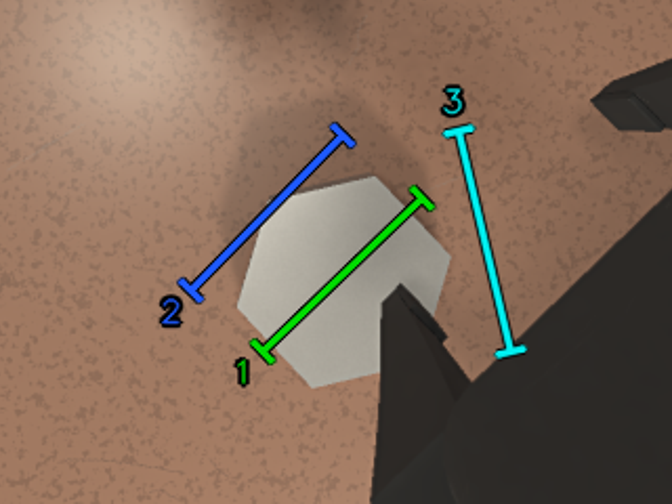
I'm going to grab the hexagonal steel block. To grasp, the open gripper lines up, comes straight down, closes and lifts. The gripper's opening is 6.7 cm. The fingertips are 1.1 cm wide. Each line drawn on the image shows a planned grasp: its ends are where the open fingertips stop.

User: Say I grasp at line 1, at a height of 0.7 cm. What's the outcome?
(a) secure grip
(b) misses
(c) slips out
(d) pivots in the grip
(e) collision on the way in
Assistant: a
